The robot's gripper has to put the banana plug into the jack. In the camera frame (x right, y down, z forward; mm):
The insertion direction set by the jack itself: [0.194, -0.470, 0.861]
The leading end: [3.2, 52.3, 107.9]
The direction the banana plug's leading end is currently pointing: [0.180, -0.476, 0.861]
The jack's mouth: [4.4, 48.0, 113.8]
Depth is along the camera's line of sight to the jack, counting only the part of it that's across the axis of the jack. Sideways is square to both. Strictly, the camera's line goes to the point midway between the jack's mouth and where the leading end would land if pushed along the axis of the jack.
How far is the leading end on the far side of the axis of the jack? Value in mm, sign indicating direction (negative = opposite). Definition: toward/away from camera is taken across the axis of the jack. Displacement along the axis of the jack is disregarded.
+1
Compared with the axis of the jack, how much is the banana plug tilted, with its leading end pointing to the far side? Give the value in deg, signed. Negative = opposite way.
0
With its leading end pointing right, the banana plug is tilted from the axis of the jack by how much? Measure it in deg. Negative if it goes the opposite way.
-1
